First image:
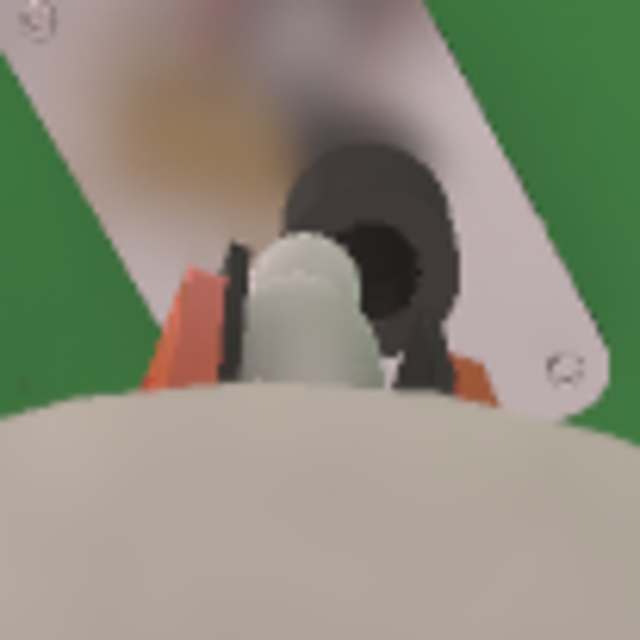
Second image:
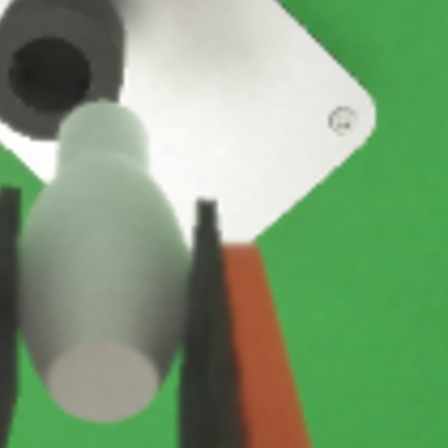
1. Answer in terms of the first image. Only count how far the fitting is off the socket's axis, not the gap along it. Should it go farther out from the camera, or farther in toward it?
Farther out from the camera, 5.0 mm.

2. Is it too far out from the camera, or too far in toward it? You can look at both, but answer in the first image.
Too far in toward the camera, 5.0 mm.

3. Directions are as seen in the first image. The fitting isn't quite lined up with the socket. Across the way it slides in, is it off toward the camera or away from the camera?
toward

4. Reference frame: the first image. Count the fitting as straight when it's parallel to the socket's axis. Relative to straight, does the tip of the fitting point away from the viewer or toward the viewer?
away

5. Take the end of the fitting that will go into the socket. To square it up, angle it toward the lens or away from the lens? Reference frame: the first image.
Toward the lens

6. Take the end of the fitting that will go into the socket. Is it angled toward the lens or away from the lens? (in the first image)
Away from the lens

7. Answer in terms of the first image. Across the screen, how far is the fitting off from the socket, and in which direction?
6.7 mm to the left

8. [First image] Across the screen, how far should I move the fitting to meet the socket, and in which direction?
6.7 mm to the right

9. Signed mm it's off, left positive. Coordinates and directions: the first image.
6.7 mm
